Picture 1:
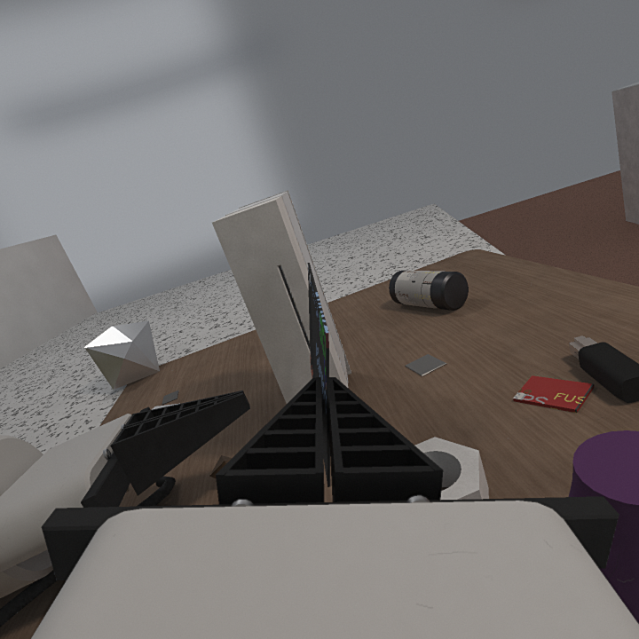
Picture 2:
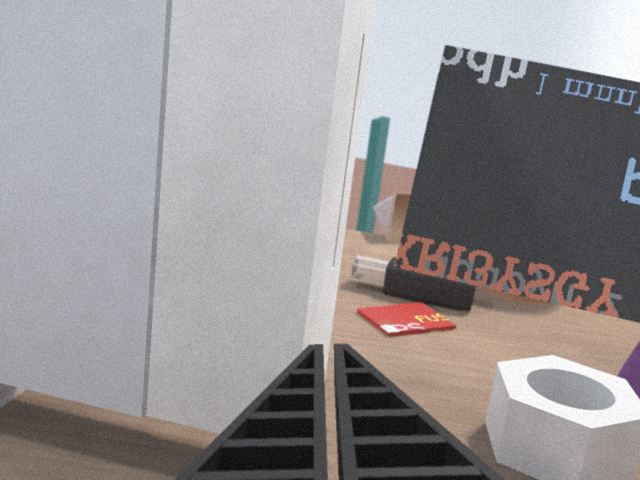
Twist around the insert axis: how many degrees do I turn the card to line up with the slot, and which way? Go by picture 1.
17.7°, counterclockwise
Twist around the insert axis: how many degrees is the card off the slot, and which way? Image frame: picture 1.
17.7°, clockwise
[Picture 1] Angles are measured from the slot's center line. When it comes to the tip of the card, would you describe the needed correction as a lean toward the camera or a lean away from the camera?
Away
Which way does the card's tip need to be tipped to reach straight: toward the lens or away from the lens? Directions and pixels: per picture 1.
Away from the lens, by 1.6°.
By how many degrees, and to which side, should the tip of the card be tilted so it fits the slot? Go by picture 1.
4.5° to the right
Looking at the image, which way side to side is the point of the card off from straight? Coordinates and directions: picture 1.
Left
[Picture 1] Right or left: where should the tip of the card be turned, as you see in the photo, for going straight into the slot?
right
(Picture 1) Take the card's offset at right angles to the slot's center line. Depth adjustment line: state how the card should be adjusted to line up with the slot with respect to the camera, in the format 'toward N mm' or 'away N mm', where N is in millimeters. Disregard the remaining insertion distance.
away 5 mm
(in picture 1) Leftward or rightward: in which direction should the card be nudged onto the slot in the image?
Leftward
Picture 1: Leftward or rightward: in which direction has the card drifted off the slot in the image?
Rightward
